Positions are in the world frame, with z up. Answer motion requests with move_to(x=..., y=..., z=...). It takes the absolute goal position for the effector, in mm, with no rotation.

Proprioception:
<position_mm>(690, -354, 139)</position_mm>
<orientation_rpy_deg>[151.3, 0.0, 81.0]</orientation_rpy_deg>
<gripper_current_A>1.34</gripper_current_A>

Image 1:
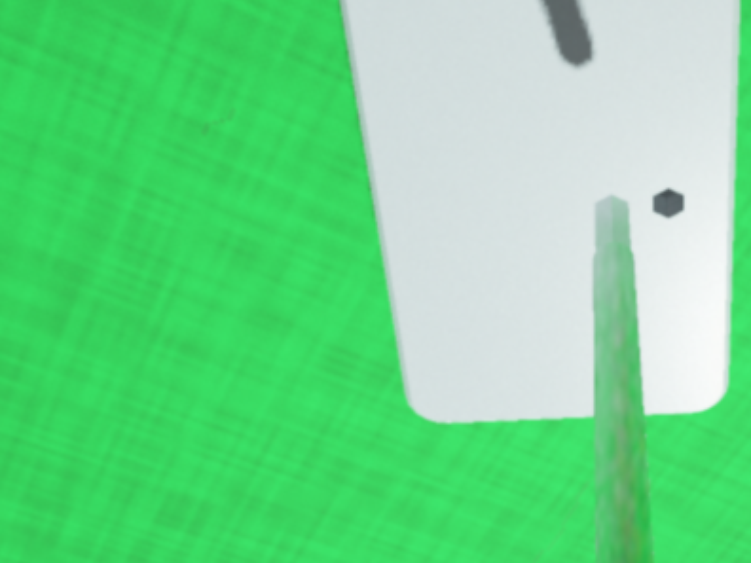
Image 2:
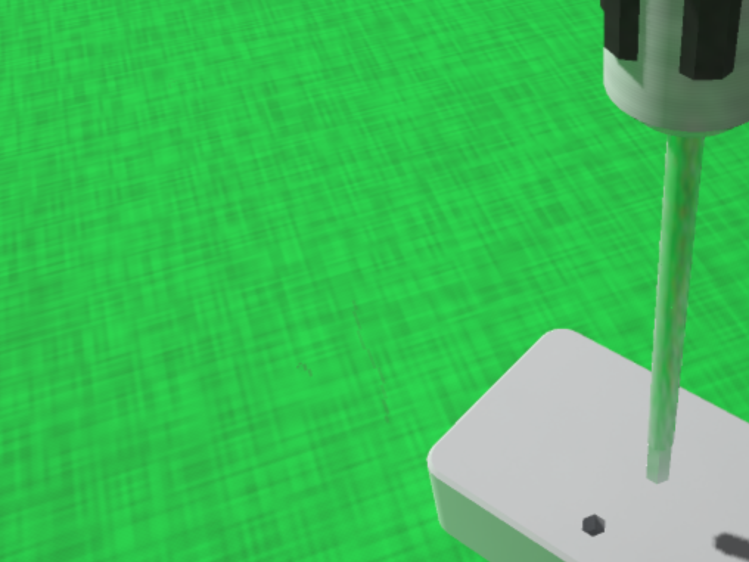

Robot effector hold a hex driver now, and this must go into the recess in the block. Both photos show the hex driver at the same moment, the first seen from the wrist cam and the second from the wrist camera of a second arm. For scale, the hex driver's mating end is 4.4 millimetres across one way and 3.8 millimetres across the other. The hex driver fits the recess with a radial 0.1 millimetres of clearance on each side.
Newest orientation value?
[151.3, 0.0, 81.0]

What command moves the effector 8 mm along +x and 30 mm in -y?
move_to(x=698, y=-384, z=139)
